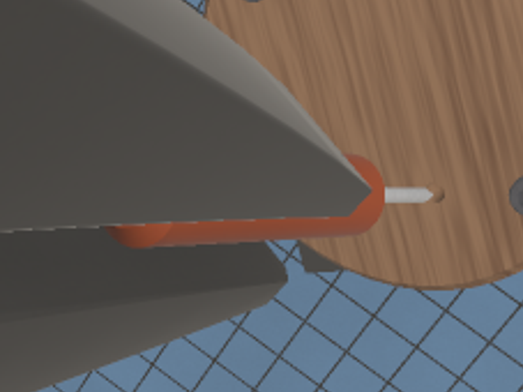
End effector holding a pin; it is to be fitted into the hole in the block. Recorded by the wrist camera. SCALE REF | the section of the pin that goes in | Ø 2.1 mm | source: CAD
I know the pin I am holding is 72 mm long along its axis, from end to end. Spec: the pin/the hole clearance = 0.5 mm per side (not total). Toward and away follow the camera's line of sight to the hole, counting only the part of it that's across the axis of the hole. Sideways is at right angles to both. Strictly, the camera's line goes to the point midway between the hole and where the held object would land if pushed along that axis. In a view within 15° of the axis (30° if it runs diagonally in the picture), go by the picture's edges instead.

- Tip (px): (432, 195)
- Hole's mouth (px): (434, 192)
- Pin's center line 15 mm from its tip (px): (385, 195)
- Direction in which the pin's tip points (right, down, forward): [0.54, 0.00, 0.84]
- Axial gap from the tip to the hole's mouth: 2.5 mm
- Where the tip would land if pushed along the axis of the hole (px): (438, 189)
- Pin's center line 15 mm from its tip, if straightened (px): (388, 233)

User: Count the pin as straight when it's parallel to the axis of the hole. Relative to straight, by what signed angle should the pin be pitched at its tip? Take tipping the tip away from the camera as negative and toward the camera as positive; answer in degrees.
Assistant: +13°

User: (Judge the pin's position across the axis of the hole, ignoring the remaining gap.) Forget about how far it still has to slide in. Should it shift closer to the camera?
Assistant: No

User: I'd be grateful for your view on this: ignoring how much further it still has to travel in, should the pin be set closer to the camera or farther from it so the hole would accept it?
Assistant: farther

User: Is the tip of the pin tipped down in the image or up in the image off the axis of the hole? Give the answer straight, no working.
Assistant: Down

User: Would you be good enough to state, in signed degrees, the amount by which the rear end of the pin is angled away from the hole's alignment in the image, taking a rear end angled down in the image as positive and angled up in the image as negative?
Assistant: -16°
